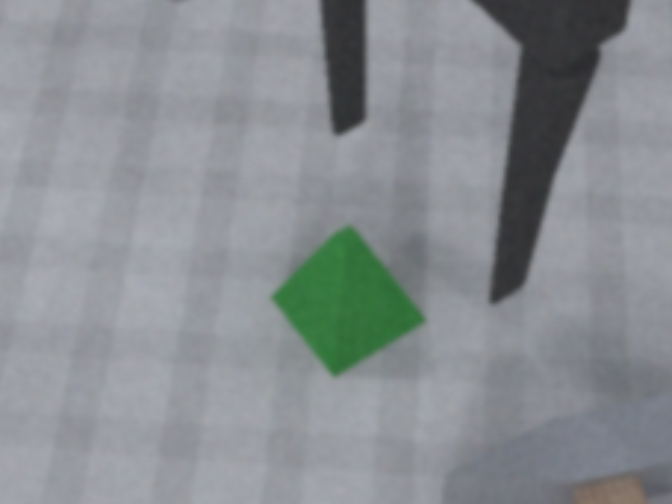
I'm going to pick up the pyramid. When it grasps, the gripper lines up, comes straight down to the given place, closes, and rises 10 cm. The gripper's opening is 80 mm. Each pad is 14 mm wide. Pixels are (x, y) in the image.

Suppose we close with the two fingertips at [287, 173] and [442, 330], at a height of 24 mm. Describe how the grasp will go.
It's held firmly, and lifts cleanly.
